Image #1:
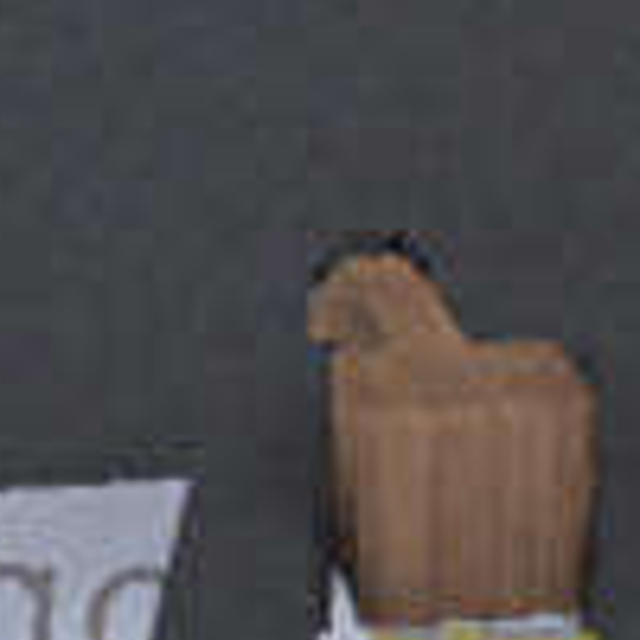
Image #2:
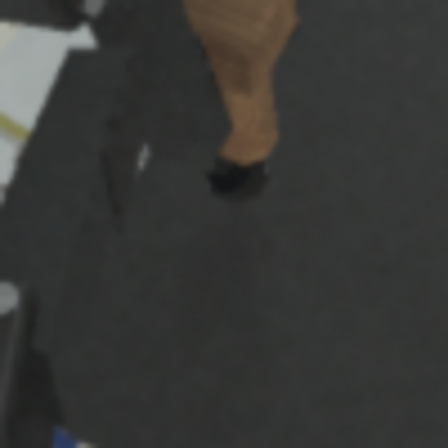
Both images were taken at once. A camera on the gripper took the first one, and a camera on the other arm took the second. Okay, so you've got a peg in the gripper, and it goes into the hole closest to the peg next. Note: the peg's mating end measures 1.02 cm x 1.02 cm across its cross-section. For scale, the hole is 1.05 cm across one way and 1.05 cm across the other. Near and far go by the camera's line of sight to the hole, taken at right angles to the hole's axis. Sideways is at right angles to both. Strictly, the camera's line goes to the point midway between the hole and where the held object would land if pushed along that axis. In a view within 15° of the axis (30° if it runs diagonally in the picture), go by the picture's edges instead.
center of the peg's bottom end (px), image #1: (371, 316)
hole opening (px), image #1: (377, 292)
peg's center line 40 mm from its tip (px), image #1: (466, 498)
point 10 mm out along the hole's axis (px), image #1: (398, 327)
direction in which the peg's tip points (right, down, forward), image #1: [-0.19, -0.28, 0.94]
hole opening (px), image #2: (236, 174)
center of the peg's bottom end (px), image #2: (245, 137)
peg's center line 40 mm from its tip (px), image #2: (226, 11)
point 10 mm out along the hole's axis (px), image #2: (232, 149)
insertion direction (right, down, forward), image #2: [-0.04, 0.54, 0.84]
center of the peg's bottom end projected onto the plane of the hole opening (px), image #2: (250, 165)
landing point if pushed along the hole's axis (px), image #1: (348, 277)

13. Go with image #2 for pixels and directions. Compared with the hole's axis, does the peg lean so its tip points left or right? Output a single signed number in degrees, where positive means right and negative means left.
0

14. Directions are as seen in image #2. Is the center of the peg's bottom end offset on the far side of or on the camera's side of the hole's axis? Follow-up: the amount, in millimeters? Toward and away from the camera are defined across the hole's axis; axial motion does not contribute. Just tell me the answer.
far side, 1.2 mm

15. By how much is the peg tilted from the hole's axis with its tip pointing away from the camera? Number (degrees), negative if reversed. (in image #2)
-1
